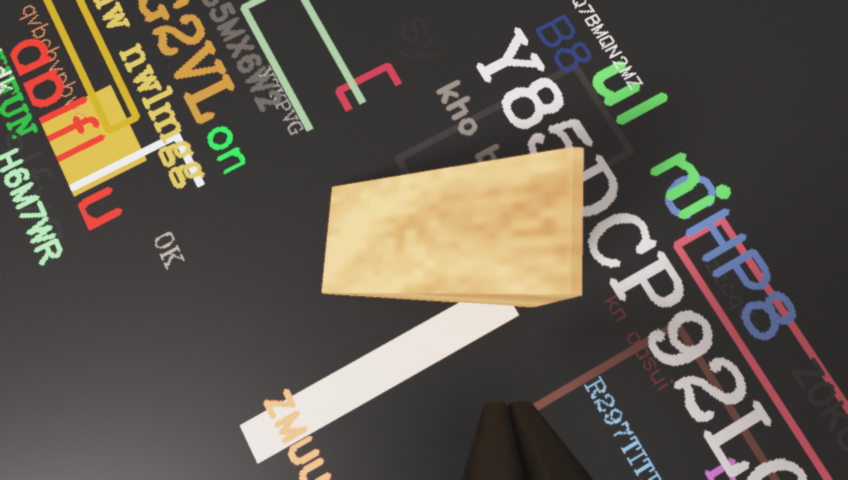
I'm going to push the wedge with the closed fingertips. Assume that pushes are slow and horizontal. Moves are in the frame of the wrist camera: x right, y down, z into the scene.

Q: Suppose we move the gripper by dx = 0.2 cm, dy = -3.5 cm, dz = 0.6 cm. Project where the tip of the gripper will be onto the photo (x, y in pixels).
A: (512, 246)

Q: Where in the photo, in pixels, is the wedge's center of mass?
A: (465, 239)

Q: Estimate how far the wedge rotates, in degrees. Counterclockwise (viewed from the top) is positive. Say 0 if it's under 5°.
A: 20
